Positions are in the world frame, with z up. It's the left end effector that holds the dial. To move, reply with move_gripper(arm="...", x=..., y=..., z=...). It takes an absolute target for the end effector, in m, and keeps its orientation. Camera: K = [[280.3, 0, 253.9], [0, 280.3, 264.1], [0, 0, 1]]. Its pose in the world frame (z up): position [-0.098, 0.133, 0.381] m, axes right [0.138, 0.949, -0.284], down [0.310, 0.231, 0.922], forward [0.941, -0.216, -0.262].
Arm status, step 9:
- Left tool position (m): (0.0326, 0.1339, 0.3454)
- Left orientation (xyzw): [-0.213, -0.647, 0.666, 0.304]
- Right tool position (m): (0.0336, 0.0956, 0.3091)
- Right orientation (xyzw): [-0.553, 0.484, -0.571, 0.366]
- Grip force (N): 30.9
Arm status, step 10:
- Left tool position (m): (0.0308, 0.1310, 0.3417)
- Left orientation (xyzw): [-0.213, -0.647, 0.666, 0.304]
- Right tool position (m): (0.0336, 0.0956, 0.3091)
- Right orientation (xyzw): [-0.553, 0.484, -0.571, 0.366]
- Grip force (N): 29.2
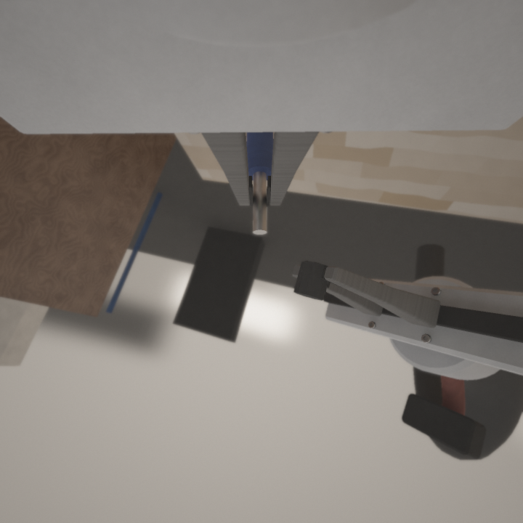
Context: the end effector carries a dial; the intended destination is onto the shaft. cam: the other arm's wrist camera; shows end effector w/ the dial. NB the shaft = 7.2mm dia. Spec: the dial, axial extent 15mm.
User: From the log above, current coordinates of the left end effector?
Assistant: (0.0308, 0.1310, 0.3417)

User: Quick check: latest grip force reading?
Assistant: 29.2 N

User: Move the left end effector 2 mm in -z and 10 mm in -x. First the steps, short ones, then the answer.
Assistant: Now at (0.0308, 0.1310, 0.3417)
Move by (-0.0100, 0.0000, -0.0020)
x: 0.0308 - 0.0100 = 0.0208
y: 0.1310 + 0.0000 = 0.1310
z: 0.3417 - 0.0020 = 0.3397
Final answer: move_gripper(arm="left", x=0.0208, y=0.1310, z=0.3397)
